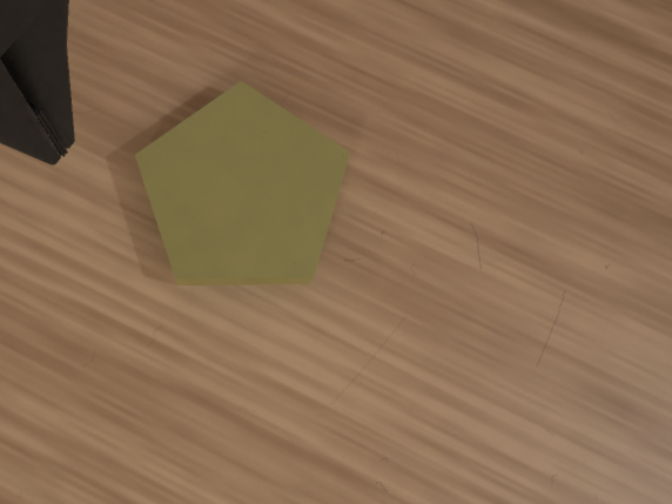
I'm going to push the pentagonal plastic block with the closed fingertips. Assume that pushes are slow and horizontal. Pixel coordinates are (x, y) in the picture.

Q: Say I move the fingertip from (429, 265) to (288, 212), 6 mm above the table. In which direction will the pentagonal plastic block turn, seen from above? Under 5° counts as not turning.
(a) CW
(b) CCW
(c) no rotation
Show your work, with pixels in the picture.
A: In the picture, it goes mostly left.
The center of mass is at (242, 192).
The push's line passes through the center of mass.
Pushing left, through the center of mass, slides it with almost no turn.
Answer: c
